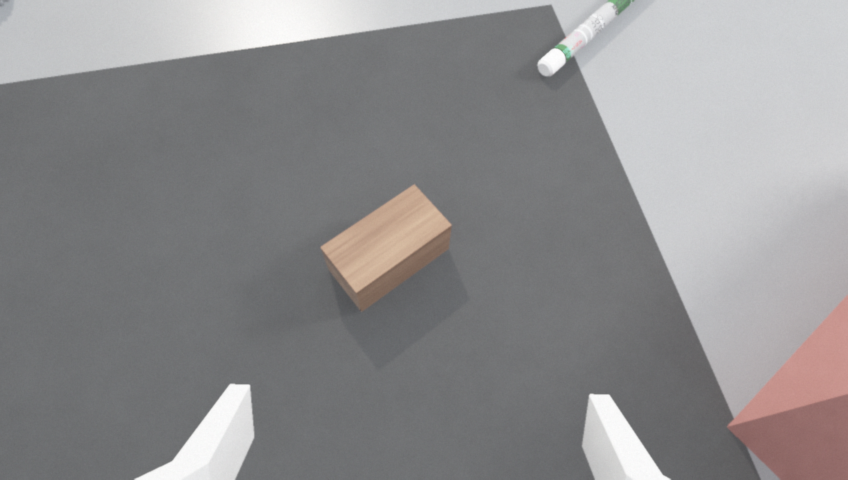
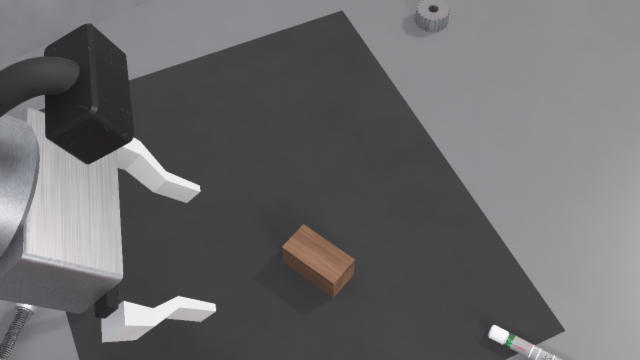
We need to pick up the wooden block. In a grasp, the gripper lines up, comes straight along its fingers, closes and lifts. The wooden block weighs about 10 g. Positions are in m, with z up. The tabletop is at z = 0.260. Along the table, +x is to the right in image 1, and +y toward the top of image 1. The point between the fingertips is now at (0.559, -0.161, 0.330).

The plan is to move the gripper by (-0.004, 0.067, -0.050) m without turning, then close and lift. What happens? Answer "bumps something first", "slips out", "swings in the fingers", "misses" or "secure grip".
slips out

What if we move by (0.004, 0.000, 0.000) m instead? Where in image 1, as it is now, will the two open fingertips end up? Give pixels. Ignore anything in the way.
(273, 411) and (606, 421)

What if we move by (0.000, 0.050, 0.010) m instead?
(269, 184) and (570, 192)
